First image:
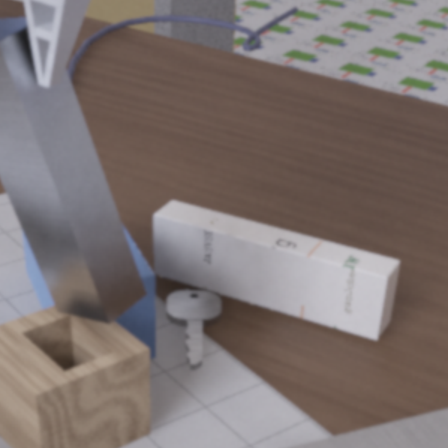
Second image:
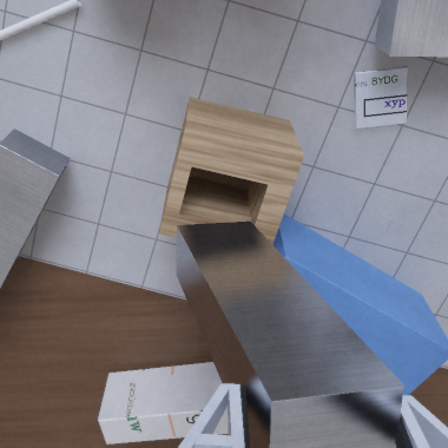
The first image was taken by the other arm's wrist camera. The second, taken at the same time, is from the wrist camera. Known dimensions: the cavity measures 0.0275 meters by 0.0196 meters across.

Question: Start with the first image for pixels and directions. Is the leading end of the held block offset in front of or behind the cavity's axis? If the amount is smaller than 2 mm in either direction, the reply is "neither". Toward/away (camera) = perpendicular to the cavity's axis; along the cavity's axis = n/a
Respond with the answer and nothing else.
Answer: Behind

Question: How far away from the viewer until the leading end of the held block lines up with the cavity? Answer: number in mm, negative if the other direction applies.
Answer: -7.3
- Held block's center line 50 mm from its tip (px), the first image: (46, 163)

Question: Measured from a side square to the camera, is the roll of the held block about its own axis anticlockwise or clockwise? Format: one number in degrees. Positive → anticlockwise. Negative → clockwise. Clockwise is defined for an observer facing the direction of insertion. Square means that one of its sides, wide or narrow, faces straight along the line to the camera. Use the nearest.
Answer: +34.4
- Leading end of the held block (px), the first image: (101, 303)
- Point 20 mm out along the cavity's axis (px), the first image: (63, 289)
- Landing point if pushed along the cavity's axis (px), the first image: (103, 328)

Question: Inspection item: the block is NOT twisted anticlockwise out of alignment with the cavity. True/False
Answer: False

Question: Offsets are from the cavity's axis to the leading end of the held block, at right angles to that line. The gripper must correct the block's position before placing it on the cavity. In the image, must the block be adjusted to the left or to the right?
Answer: To the left

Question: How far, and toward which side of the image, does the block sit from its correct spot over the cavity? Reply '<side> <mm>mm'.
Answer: right 12.1mm
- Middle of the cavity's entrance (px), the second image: (222, 199)
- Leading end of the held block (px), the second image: (213, 247)
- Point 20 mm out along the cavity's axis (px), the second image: (223, 228)
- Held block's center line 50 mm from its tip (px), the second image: (262, 323)
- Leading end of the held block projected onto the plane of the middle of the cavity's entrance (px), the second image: (213, 233)
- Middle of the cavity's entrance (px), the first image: (67, 342)
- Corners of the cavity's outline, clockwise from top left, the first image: (20, 333), (70, 314), (115, 351), (64, 371)

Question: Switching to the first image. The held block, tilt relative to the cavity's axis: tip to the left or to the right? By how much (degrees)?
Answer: Right, 16.6 deg
